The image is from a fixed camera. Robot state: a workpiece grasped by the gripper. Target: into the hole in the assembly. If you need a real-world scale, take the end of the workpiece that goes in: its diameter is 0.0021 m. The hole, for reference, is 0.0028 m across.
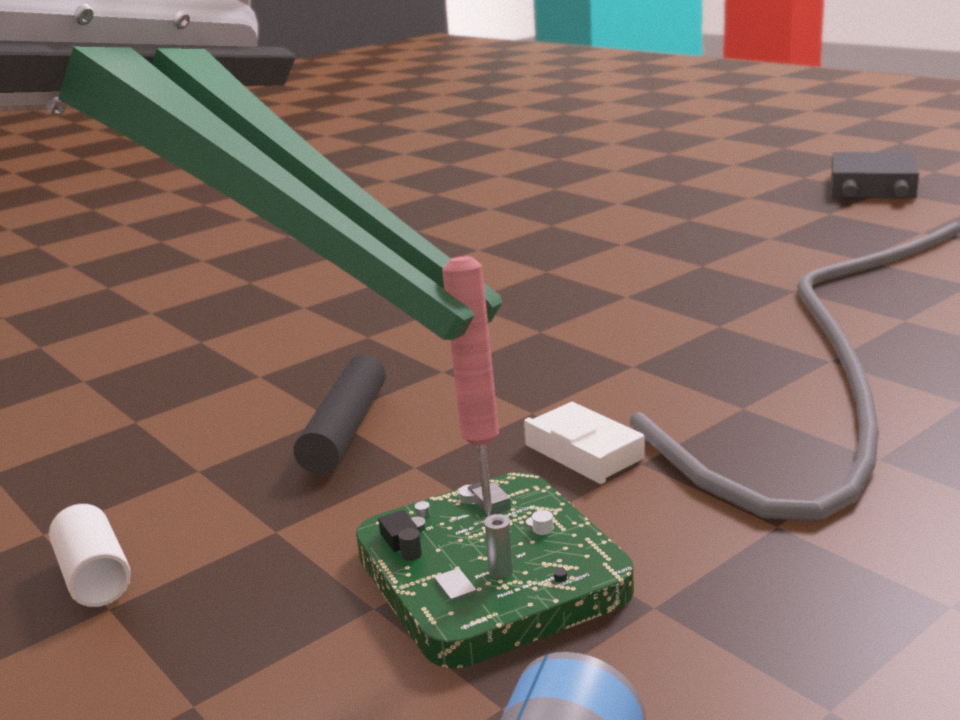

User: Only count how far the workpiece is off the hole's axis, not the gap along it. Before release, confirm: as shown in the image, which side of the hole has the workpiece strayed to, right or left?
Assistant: Left
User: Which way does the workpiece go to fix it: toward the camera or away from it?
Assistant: Toward the camera, 1 mm.
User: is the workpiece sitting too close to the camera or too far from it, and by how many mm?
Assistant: too far from the camera, 1 mm
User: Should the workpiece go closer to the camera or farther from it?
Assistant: Closer
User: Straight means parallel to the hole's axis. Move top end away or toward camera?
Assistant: toward
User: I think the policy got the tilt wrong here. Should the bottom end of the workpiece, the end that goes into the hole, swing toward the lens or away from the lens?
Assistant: away
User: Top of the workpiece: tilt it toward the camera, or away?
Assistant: Toward
